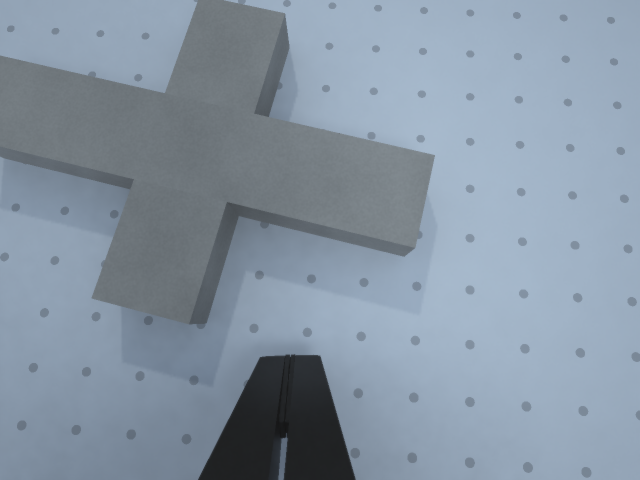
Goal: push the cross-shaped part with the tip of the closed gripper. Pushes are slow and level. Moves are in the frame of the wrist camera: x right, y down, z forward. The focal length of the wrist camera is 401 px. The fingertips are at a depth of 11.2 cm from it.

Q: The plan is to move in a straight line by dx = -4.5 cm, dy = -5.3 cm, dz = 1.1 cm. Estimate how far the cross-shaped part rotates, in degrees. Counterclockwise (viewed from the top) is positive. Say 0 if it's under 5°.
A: -33
